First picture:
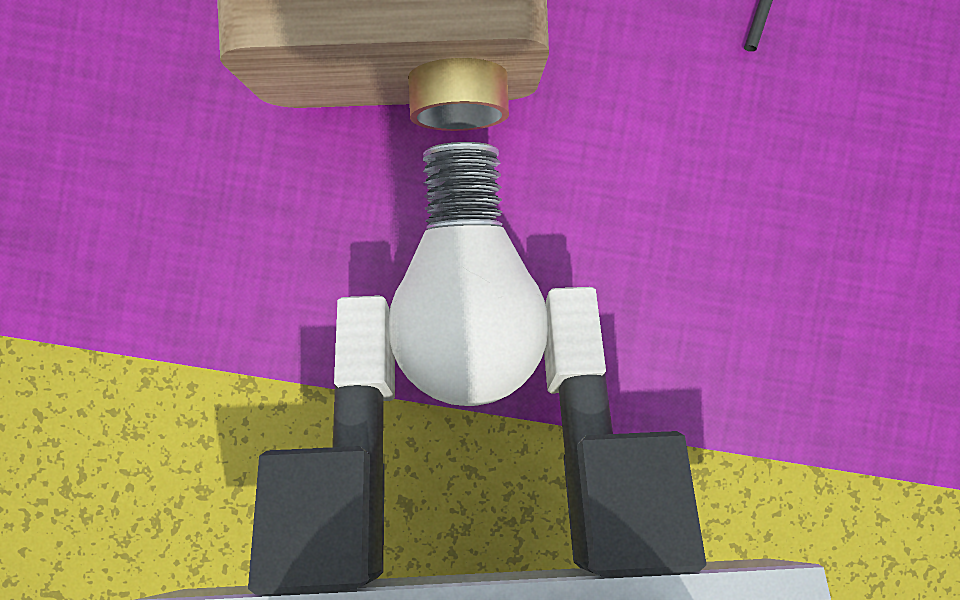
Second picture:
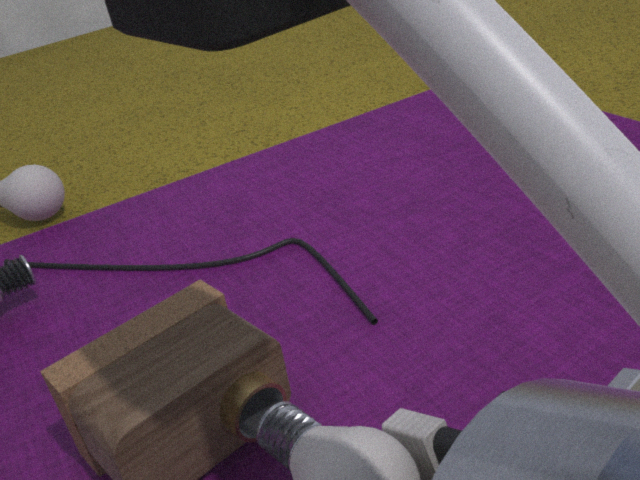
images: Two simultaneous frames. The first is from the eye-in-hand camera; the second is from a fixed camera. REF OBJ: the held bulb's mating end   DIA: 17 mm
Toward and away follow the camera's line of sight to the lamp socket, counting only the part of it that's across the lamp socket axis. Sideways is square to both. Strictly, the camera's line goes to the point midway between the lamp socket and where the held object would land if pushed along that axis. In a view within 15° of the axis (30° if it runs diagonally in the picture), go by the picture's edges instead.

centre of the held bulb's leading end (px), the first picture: x=461, y=151
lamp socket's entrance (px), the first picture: x=459, y=117
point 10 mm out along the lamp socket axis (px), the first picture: x=461, y=163
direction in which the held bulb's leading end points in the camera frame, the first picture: [-0.04, -1.00, -0.01]
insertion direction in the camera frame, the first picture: [-0.04, -1.00, -0.01]
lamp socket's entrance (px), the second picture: x=261, y=412
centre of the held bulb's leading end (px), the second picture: x=275, y=423
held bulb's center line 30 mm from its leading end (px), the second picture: x=341, y=474
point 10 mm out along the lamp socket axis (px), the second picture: x=281, y=427
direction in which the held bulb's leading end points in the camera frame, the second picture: [-0.67, -0.31, 0.67]
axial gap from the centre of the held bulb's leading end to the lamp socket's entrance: 7.2 mm
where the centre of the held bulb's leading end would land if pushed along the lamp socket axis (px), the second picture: x=261, y=413
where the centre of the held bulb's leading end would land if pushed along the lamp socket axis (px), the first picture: x=459, y=117
